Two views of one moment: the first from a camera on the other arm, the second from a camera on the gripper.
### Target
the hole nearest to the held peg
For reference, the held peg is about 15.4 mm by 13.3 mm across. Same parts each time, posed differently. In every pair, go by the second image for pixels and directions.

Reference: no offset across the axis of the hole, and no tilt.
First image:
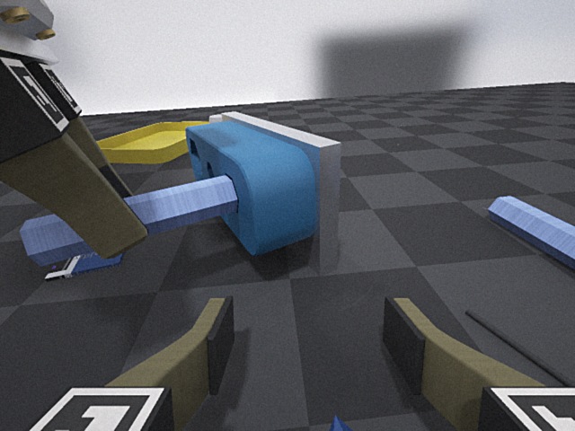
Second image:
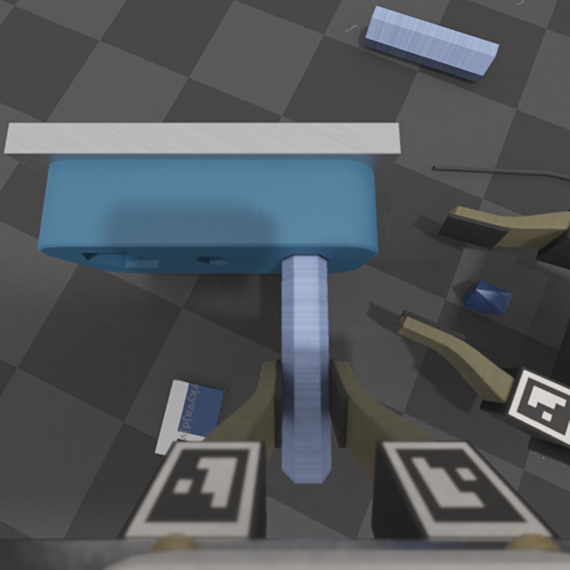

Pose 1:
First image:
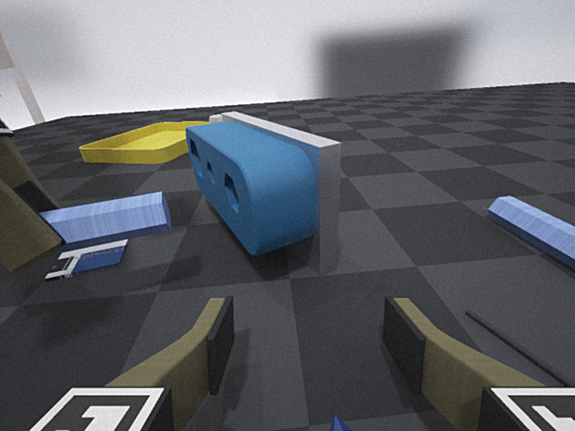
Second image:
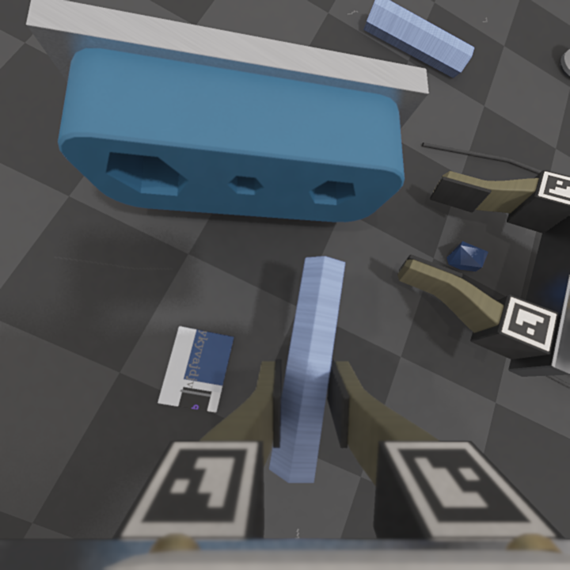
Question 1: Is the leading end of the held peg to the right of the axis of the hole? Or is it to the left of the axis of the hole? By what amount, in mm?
3 mm left
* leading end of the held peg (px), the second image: (325, 263)
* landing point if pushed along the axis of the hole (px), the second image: (323, 195)
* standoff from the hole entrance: 26 mm
